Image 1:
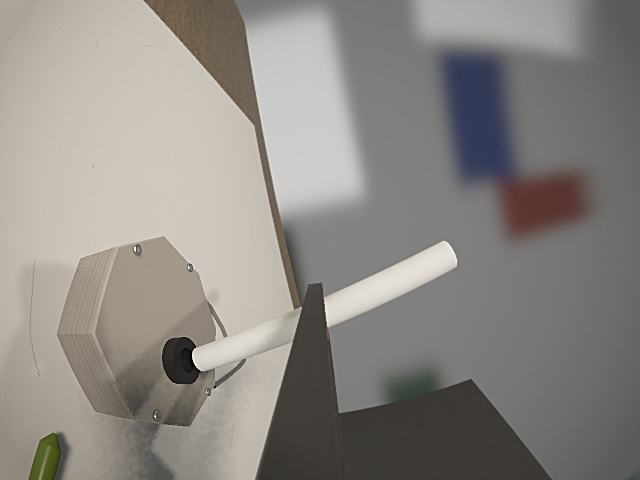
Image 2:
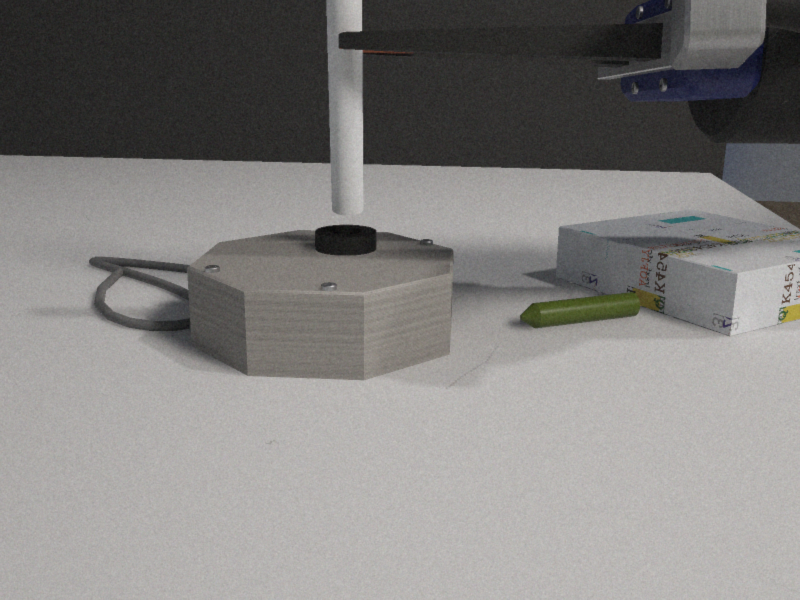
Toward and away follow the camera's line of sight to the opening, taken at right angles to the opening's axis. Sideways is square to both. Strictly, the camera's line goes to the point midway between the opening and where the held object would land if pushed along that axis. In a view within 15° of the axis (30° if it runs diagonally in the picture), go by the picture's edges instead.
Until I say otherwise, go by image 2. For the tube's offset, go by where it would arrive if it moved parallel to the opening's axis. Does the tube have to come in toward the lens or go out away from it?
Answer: out
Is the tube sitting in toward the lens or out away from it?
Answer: in
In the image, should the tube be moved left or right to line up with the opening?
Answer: Left
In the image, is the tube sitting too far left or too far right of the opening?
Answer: Right
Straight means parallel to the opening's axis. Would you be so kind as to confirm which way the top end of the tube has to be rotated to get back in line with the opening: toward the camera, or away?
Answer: Away
